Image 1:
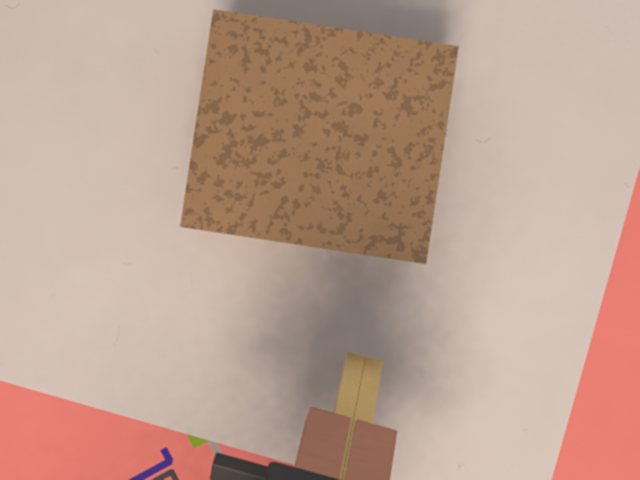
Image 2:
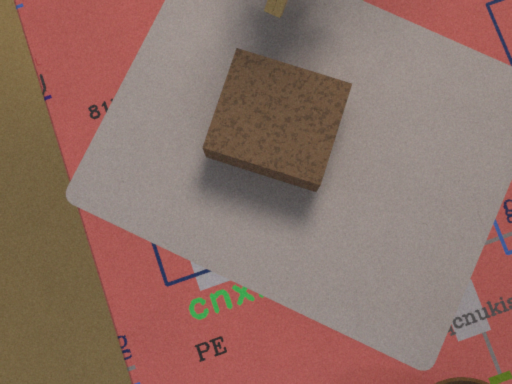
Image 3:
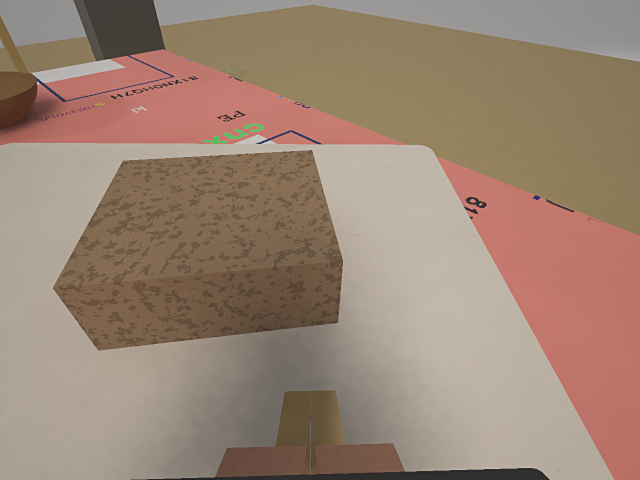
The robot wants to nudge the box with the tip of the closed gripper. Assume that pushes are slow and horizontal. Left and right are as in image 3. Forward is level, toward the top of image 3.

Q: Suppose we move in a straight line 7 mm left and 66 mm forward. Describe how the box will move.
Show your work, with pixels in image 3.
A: The push goes from (310, 405) to (297, 262).
In image 3, it goes mostly up.
The center of mass is at (221, 235). Projected to the push's height, it's at (220, 228).
The push's line passes right of the center of mass.
Pushing up, right of the center of mass, turns it counterclockwise.
Answer: It slides, and turns counterclockwise by about 10° (seen from above).
